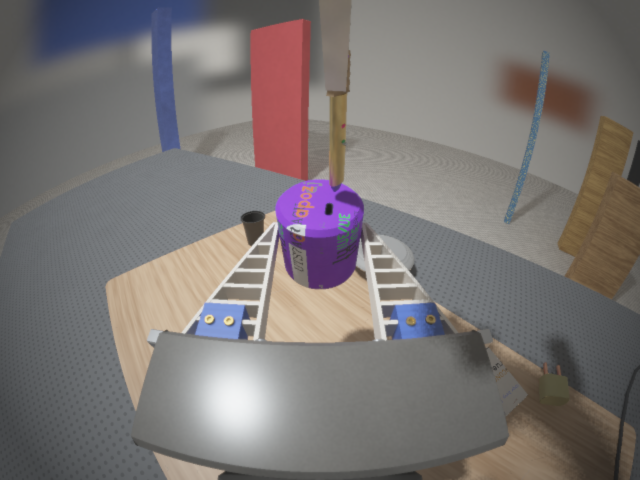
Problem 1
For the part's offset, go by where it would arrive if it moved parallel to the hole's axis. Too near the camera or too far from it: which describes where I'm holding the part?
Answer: Too far from it.
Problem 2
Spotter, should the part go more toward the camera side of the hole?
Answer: Yes
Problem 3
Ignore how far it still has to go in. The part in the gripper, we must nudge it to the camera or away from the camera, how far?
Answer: To the camera, 12.2 mm.
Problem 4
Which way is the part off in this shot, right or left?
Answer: It's off to the right.
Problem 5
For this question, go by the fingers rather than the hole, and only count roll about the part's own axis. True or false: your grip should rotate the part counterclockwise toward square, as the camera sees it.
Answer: True
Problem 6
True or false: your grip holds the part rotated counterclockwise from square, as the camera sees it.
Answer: False
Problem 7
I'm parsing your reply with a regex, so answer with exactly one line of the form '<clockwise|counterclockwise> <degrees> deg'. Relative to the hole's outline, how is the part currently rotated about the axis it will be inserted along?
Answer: clockwise 30.5 deg
